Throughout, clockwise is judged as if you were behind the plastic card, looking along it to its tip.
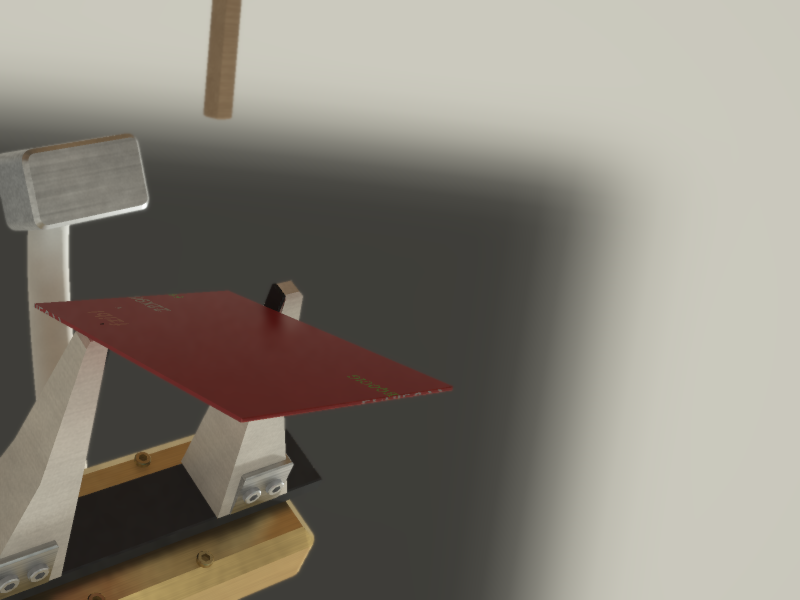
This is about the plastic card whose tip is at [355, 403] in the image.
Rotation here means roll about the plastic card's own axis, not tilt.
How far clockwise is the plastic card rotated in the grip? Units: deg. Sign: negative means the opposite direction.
-8

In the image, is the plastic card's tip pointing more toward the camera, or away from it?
toward
